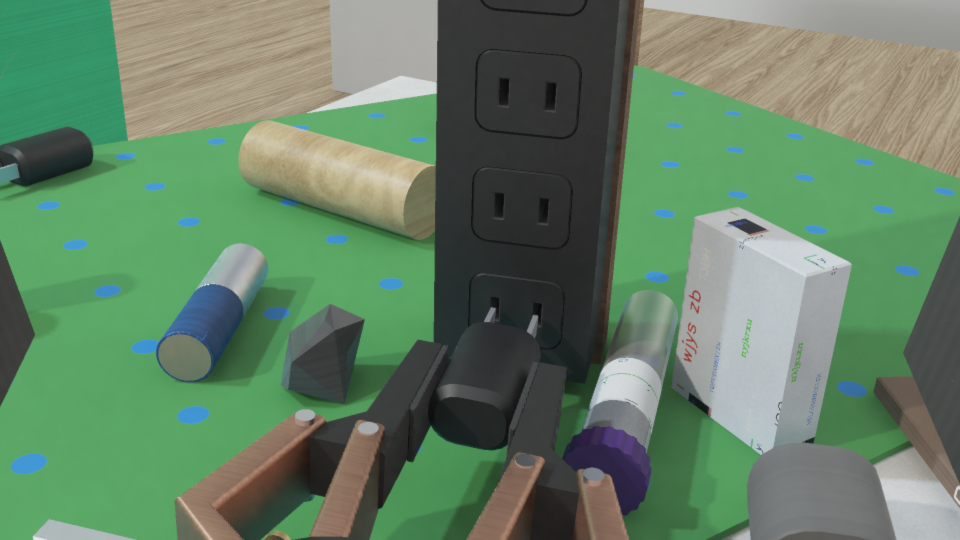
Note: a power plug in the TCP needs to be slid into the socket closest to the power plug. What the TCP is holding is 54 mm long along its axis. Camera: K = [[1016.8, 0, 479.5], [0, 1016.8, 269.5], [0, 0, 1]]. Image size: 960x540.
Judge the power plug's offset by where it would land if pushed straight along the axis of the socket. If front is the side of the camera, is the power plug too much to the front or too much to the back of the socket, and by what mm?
Too much to the back, 2 mm.
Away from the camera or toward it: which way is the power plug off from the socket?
away
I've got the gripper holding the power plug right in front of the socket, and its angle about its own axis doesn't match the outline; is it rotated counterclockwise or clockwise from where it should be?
It's rotated 3° clockwise from where it should be.
